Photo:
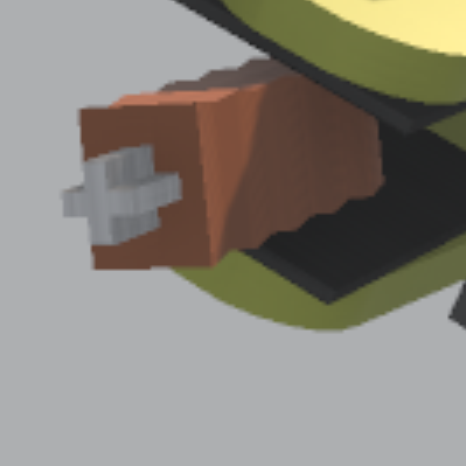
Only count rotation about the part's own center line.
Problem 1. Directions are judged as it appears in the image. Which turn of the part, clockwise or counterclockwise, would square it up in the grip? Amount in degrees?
32° clockwise

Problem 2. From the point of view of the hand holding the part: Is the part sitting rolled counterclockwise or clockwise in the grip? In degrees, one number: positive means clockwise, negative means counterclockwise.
32

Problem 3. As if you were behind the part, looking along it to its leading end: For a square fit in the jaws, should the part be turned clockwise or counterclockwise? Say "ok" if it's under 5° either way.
counterclockwise

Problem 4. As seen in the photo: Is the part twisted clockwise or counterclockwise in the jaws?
counterclockwise
